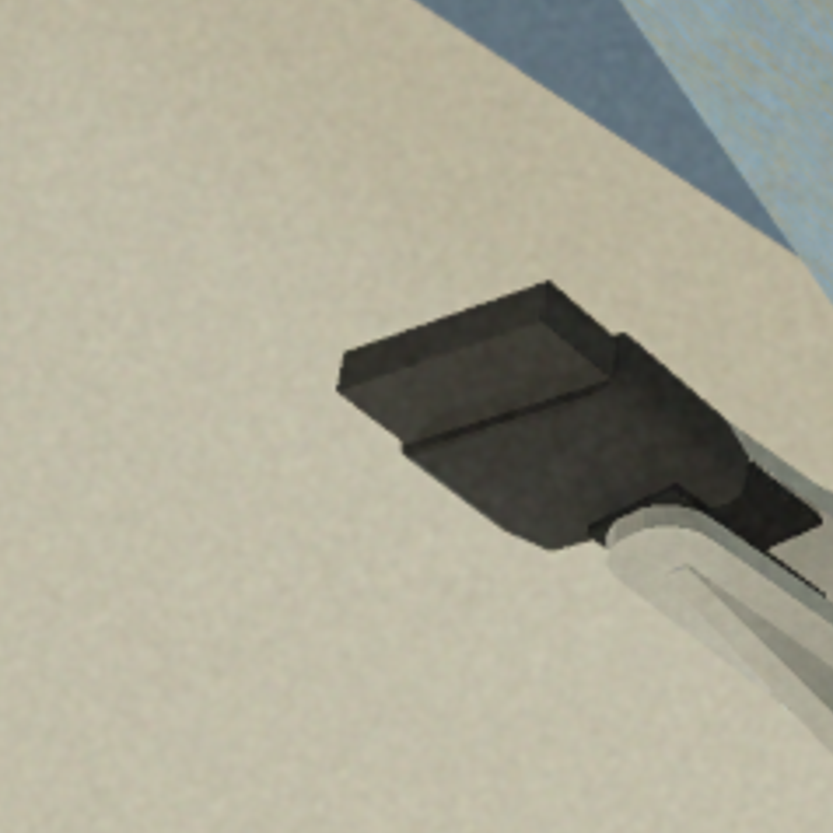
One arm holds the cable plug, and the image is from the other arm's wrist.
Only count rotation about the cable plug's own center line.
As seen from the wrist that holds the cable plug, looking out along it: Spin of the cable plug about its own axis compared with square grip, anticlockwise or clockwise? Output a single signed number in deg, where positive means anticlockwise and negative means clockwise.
9
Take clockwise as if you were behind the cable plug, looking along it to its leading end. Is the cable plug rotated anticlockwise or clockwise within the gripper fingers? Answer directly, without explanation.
Anticlockwise
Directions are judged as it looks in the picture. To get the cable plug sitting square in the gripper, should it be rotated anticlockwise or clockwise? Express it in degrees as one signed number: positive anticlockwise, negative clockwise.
9
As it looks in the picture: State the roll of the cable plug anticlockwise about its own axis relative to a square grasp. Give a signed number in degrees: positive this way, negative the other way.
-9
